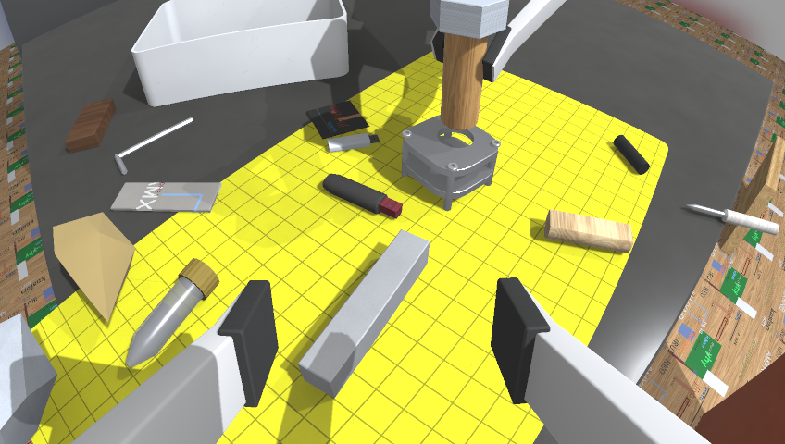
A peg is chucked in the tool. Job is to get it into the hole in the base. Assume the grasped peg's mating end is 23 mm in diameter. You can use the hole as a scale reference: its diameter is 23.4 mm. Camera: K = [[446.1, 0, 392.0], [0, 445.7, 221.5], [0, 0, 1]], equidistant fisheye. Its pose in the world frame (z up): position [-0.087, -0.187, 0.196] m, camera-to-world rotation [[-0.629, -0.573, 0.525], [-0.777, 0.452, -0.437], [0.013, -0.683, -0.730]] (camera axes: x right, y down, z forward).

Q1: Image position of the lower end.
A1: [458, 120]
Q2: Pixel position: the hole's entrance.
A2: [455, 136]
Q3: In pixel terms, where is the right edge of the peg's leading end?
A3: [474, 122]
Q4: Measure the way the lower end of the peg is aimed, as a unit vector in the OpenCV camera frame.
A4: [0.02, 0.64, 0.77]
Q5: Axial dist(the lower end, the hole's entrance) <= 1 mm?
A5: no
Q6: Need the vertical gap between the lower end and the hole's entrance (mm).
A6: 12.8 mm
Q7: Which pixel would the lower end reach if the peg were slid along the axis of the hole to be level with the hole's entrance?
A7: [456, 137]
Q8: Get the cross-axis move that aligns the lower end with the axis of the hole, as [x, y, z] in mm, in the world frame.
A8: [1.0, -0.2, 0.0]
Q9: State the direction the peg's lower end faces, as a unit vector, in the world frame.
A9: [0.02, -0.06, -1.00]
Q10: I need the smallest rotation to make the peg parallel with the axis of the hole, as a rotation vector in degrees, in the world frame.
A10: [4, 1, 0]
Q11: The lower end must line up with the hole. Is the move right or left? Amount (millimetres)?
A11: left, 0.7 mm
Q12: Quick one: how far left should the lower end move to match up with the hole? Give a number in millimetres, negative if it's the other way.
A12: 0.7
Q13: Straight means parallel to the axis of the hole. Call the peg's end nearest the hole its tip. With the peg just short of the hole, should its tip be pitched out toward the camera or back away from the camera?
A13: Out toward the camera
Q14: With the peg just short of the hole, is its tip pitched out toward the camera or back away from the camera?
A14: Back away from the camera
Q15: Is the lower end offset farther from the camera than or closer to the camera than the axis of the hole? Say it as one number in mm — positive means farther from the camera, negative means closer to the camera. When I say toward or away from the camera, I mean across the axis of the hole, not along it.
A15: -0.8
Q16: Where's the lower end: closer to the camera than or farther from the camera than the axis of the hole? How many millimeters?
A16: closer, 0.8 mm
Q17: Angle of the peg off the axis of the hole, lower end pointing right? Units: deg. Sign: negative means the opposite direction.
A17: 1
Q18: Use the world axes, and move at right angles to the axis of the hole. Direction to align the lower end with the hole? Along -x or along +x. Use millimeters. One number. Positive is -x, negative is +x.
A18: -1.0
